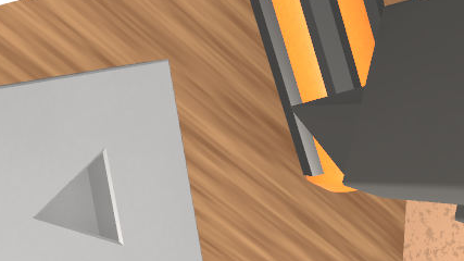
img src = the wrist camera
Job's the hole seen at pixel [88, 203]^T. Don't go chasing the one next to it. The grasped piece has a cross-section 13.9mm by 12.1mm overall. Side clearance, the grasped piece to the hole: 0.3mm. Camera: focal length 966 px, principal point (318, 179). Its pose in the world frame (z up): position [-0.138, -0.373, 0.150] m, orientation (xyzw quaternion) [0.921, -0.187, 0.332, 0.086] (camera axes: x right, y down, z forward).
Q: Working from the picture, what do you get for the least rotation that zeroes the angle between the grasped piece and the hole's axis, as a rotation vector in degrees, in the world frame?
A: [2, 5, 0]

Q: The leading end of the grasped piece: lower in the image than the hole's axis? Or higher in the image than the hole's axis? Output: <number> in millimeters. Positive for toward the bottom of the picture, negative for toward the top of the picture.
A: -13.7

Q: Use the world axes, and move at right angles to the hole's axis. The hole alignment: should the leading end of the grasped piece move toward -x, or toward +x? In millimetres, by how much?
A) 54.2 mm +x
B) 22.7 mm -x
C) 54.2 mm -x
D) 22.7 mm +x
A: B

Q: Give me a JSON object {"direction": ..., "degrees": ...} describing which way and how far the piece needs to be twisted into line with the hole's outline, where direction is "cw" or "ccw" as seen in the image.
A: {"direction": "ccw", "degrees": 27}

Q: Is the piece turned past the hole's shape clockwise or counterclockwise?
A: clockwise

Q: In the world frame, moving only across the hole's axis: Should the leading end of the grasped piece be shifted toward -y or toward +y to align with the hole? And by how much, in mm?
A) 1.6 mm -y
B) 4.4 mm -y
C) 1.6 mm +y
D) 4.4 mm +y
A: B

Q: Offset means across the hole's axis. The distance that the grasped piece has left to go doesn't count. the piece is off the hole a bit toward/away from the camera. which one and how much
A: away, 18.6 mm

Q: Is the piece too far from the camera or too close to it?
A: Too far from the camera, by 18.6 mm.

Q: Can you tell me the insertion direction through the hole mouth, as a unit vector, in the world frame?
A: [0.00, 0.00, -1.00]

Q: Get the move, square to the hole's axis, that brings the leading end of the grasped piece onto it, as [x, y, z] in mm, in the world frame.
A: [-22.7, -4.4, 0.0]
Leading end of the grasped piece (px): (335, 123)
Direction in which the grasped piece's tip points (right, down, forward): [-0.56, -0.04, 0.83]
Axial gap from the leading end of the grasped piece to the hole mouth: 37.9 mm
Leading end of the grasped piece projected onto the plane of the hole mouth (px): (190, 125)
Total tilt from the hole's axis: 6 degrees
